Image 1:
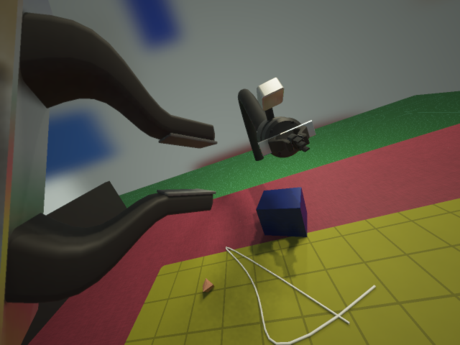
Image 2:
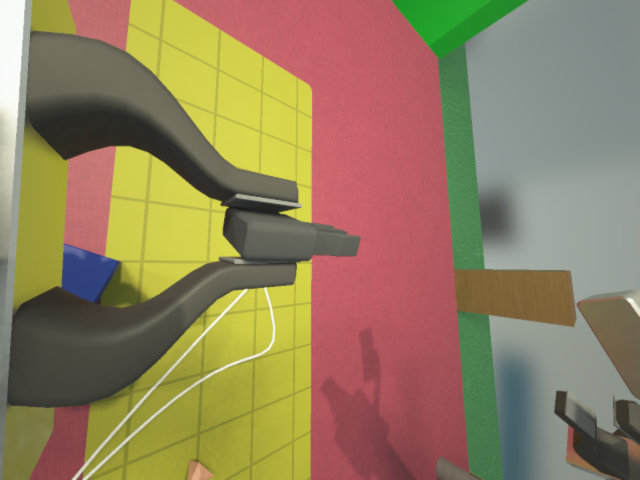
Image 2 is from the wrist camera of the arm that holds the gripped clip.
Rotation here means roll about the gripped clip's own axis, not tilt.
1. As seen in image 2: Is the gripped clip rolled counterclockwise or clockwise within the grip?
Clockwise
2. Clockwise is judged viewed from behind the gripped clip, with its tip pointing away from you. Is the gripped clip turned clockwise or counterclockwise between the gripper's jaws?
Clockwise
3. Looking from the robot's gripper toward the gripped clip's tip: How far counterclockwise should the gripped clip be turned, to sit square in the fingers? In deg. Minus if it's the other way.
17.6
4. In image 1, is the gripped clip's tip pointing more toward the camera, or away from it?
Toward
